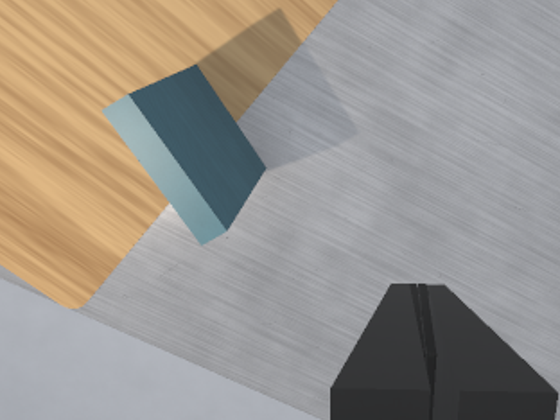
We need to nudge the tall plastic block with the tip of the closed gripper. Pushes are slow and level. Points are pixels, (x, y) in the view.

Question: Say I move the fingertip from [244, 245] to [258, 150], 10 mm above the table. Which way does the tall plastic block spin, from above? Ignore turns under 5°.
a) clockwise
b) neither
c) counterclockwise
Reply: c
